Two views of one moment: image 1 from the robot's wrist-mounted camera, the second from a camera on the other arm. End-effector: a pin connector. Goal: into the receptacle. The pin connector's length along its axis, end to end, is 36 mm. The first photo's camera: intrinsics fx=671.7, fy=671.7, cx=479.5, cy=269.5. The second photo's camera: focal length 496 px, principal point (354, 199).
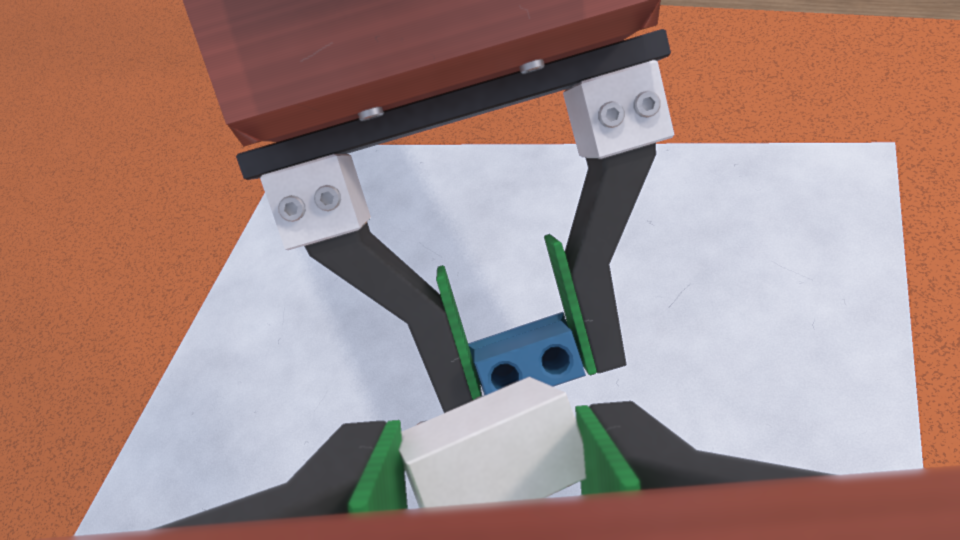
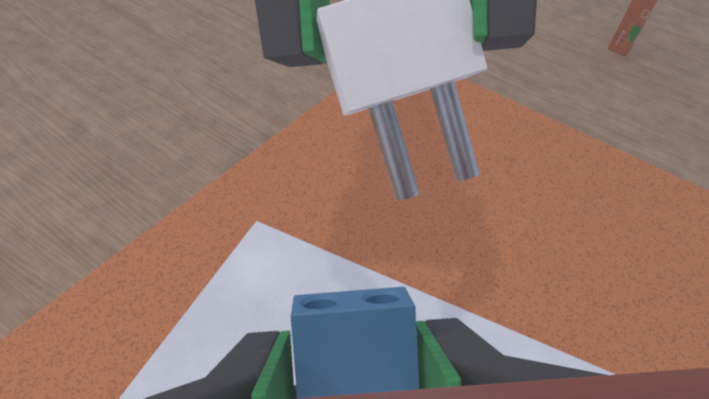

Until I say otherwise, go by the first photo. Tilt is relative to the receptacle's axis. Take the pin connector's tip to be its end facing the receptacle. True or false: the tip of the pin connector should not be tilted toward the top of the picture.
False

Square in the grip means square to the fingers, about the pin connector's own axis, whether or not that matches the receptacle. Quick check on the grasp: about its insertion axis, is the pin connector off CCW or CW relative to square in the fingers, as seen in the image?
CCW

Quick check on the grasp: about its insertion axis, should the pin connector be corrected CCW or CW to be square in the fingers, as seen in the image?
CW

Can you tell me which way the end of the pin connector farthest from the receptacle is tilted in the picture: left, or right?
Right

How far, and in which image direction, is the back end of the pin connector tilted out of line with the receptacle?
13.4° to the right

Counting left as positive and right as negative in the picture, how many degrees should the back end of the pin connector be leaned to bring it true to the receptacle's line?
13.4°

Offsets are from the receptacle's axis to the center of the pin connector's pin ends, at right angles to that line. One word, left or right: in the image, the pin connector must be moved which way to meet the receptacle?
right

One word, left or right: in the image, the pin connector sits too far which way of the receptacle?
left

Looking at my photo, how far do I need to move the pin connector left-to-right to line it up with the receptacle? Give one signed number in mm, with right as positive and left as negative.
+17 mm

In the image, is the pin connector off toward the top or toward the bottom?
Bottom
